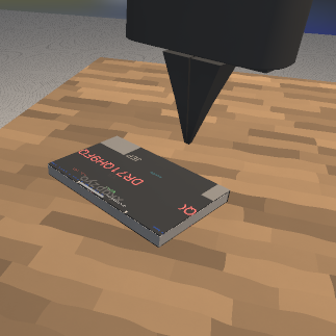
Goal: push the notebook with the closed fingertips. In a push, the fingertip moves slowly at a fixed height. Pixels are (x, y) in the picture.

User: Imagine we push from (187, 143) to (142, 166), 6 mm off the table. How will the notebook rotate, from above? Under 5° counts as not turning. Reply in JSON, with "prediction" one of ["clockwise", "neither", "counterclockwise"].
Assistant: {"prediction": "counterclockwise"}
